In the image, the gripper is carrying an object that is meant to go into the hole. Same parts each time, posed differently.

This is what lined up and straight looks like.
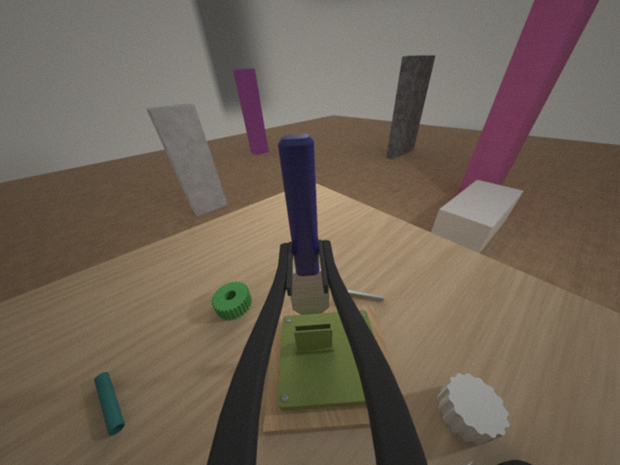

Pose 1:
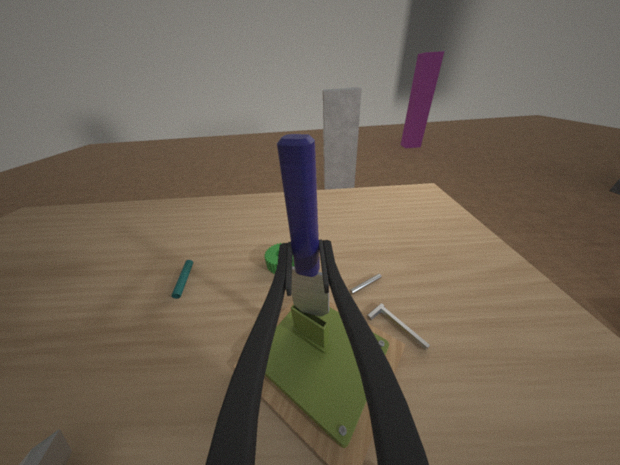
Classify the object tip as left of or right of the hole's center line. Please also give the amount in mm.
right, 2 mm
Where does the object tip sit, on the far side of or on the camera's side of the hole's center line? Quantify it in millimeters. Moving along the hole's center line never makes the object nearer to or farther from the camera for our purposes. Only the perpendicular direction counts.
far side, 1 mm
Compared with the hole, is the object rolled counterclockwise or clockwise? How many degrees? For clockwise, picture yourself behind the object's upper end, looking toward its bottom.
counterclockwise, 18°
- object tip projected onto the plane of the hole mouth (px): (311, 313)

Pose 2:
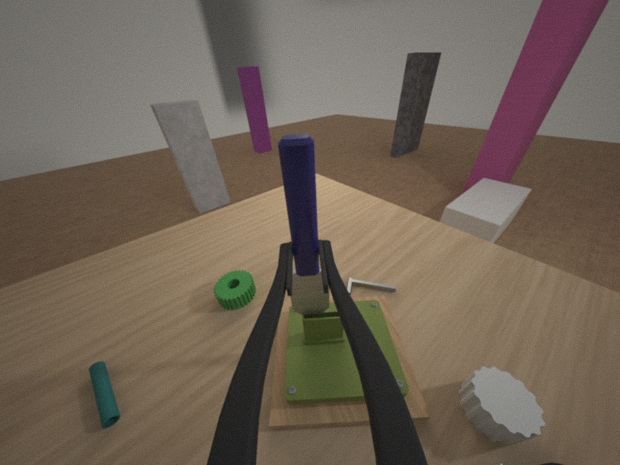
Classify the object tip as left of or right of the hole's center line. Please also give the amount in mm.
left, 8 mm
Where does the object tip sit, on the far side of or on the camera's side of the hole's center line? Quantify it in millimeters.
far side, 2 mm
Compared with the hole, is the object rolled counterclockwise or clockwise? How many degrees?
counterclockwise, 1°
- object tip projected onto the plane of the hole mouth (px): (311, 313)

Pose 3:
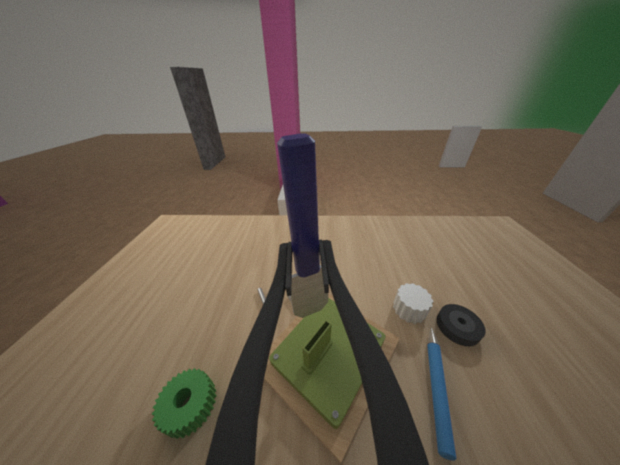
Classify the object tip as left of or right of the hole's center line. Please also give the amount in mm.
left, 4 mm
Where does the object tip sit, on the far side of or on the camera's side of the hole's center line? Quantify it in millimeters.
far side, 4 mm
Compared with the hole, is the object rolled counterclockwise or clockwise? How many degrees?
clockwise, 28°
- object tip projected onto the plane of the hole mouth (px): (312, 330)

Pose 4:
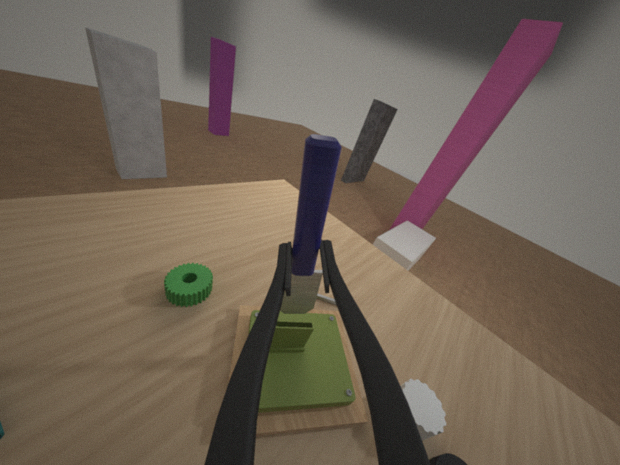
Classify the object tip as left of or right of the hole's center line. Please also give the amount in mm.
left, 4 mm
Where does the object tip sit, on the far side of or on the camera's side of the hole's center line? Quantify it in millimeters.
far side, 1 mm
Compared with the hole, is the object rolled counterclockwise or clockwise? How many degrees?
clockwise, 3°
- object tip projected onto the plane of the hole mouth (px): (290, 321)

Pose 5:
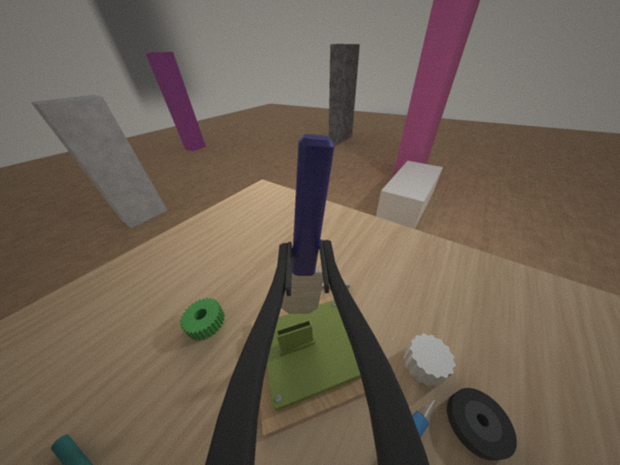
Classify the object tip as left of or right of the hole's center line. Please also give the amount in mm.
right, 6 mm
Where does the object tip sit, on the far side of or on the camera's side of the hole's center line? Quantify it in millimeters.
camera's side, 5 mm
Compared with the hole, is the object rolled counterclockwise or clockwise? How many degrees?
clockwise, 15°
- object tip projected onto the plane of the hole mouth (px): (301, 332)

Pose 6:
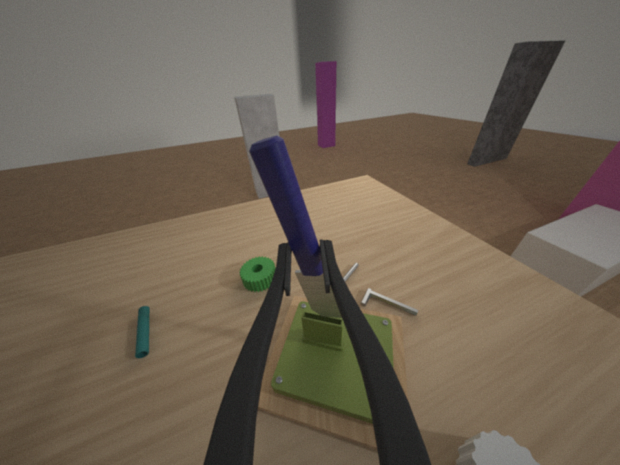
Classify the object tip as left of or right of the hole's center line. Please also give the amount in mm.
right, 7 mm
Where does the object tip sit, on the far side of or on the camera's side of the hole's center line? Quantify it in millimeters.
camera's side, 1 mm
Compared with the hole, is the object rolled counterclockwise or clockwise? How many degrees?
clockwise, 1°
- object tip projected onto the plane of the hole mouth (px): (331, 319)

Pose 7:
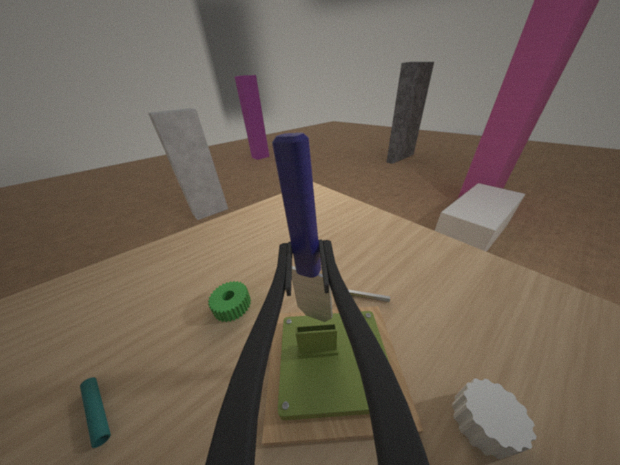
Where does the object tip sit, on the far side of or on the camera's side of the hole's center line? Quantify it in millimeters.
far side, 3 mm
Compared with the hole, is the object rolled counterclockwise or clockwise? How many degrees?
clockwise, 28°
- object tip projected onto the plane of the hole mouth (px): (316, 324)
